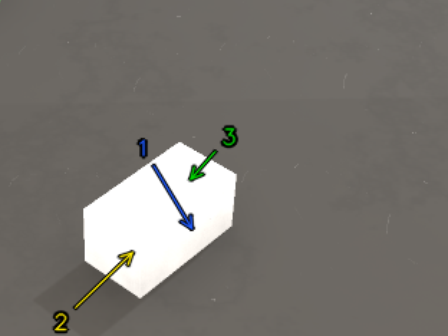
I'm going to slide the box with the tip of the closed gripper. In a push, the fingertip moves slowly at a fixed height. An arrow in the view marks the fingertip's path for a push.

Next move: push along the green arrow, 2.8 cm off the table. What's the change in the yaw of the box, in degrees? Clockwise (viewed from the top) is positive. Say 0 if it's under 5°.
0
